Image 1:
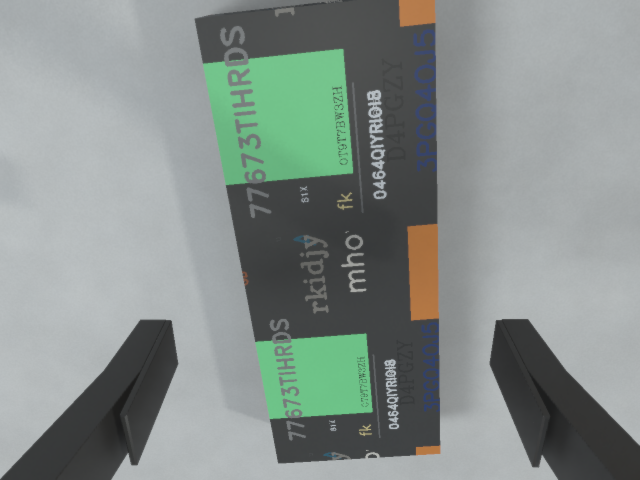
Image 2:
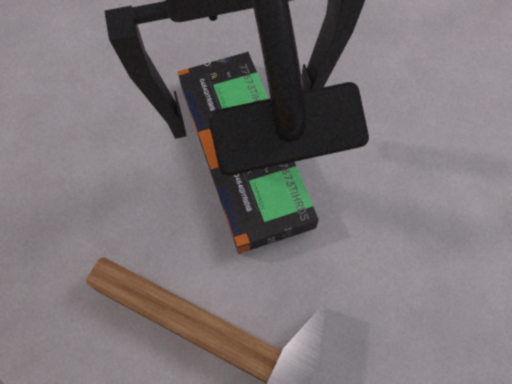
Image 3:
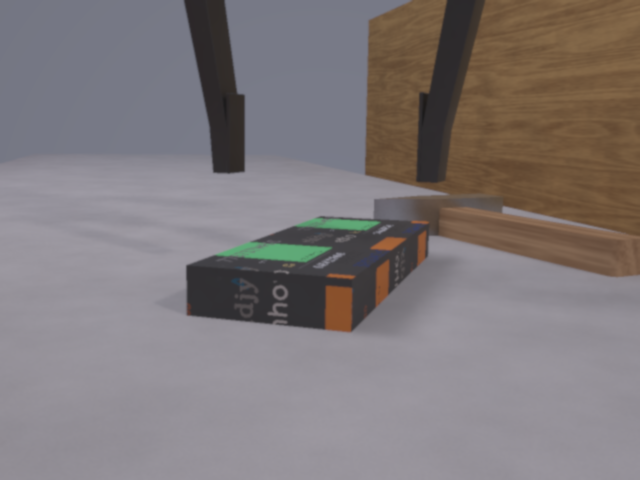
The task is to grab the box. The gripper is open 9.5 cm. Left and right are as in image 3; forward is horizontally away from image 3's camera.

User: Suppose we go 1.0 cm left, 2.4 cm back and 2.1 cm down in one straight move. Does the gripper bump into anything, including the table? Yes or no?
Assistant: No
